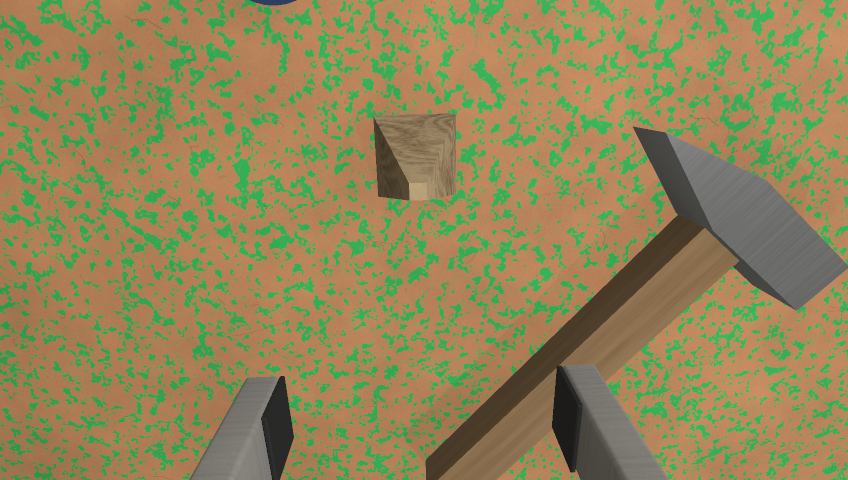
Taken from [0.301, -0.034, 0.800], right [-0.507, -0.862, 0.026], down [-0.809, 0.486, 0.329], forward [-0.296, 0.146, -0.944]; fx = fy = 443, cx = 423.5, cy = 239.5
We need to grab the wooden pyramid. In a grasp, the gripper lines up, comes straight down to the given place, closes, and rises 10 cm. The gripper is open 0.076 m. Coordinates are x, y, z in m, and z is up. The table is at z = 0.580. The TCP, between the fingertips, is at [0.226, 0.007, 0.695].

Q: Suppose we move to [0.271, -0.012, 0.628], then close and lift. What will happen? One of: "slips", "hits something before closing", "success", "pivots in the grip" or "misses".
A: success

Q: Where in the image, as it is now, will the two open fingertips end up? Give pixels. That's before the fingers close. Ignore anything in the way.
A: [304, 189] and [497, 183]

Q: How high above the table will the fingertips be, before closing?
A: 0.048 m

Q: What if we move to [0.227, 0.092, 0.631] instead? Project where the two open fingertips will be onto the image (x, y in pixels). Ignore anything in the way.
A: [172, 390] and [341, 384]

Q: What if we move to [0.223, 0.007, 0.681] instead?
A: [306, 384] and [544, 374]

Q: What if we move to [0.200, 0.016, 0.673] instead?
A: [330, 427] and [544, 418]

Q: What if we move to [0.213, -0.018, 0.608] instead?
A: [397, 276] and [558, 271]

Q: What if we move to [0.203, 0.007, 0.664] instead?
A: [349, 393] and [554, 385]

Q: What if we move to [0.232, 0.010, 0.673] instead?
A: [288, 353] and [518, 345]
